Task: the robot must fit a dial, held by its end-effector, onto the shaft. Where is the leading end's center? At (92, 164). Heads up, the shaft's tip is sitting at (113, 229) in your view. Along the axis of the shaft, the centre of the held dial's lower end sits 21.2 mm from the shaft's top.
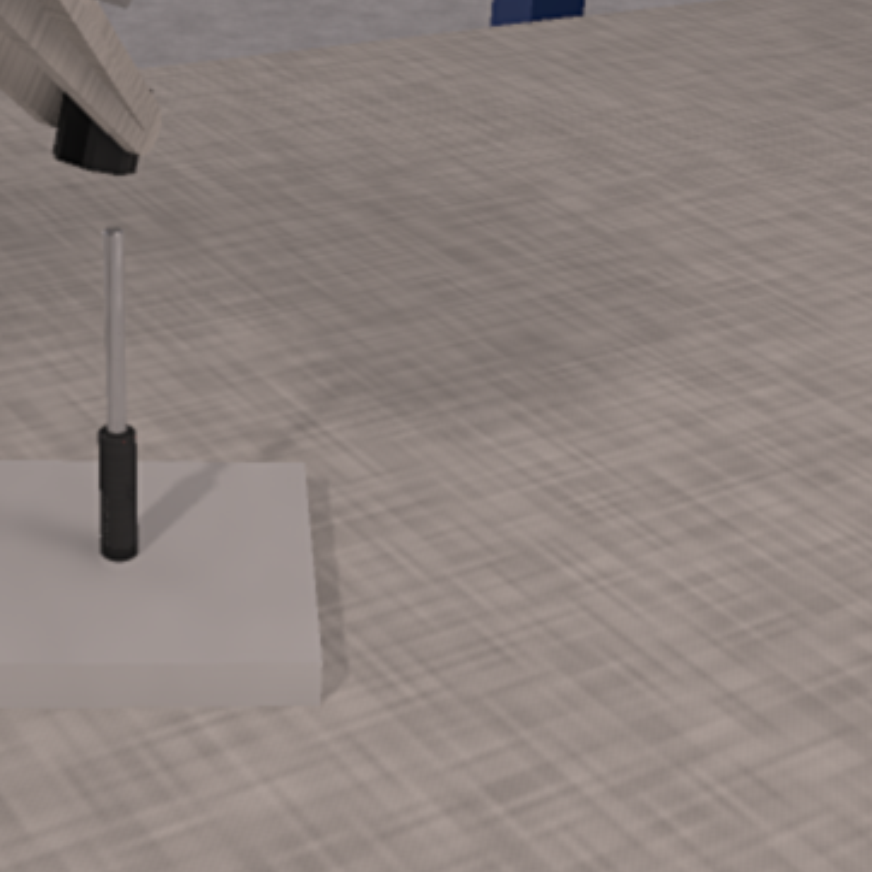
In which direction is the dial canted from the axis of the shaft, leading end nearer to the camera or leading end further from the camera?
nearer
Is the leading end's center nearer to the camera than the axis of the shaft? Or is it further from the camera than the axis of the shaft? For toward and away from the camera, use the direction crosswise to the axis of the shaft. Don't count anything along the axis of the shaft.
nearer
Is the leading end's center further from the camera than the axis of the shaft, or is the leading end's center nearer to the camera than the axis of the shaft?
nearer
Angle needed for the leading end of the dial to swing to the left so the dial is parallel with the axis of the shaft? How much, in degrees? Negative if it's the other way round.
-12
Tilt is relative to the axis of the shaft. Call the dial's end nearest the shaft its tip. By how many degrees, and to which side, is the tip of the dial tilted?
12° to the left
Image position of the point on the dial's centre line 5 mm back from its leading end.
(96, 145)
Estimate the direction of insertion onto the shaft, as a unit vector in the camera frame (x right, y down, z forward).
[-0.07, 0.87, 0.49]
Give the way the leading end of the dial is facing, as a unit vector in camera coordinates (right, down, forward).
[-0.25, 0.92, 0.29]
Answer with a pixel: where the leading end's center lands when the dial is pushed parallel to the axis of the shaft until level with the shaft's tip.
(94, 242)
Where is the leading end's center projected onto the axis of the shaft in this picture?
(111, 152)
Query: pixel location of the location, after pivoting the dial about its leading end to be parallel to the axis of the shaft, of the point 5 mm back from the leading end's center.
(92, 145)
